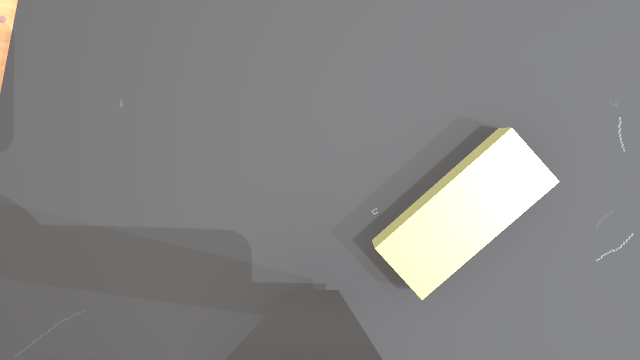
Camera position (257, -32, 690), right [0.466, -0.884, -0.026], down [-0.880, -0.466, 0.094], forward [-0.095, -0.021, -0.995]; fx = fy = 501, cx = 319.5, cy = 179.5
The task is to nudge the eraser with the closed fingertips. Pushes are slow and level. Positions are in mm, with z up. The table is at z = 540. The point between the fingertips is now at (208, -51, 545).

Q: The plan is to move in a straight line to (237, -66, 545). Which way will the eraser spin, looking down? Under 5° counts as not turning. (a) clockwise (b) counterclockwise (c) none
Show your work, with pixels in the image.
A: The push goes from (313, 307) to (405, 248).
In the image, it goes mostly right.
The center of mass is at (461, 212).
The push's line passes through the center of mass.
Pushing right, through the center of mass, slides it with almost no turn.
Answer: c

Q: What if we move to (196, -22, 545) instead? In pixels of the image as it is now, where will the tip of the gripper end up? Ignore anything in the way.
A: (210, 298)
